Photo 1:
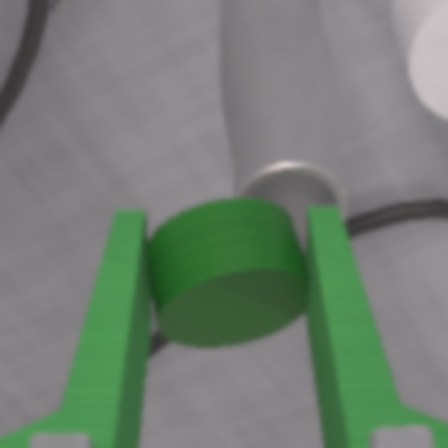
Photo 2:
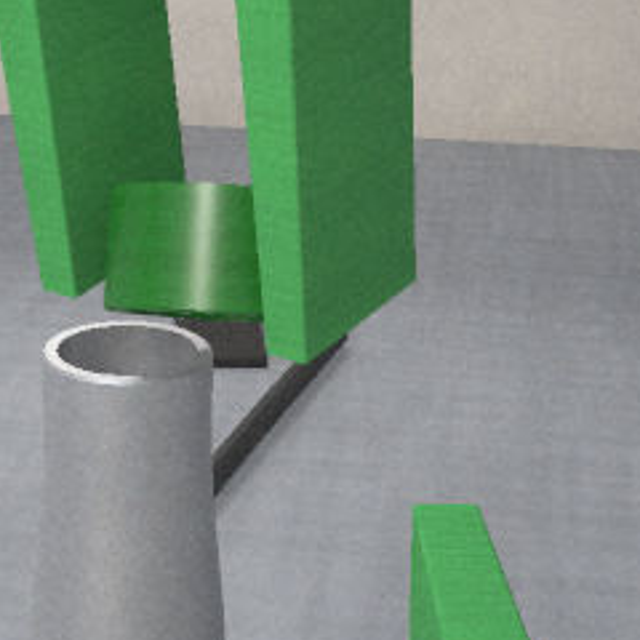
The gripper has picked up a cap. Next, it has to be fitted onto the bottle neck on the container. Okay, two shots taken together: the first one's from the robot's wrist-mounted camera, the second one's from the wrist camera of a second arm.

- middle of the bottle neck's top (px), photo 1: (291, 210)
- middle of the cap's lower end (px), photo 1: (219, 241)
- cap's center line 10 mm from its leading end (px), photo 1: (232, 293)
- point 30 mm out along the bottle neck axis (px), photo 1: (304, 335)
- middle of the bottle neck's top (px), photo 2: (127, 349)
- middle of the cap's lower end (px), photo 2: (220, 317)
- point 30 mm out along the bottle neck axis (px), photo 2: (127, 88)
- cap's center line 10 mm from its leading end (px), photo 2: (226, 225)
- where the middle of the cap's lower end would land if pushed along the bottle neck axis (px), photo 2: (219, 372)
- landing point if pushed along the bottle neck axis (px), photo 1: (219, 217)
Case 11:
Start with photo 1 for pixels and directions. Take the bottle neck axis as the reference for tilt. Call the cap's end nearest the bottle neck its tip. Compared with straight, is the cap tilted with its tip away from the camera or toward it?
It's tilted with its tip toward the camera.
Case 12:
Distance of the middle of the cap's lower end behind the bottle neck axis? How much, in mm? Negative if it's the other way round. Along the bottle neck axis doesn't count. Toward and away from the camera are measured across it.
0.5
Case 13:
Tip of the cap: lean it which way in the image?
Right
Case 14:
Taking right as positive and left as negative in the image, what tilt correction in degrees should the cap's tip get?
9.9°
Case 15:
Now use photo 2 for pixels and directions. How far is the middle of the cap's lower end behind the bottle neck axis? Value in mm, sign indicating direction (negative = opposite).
-6.8
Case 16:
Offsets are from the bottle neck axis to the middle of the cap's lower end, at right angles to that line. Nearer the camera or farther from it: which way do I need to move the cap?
Farther from it.
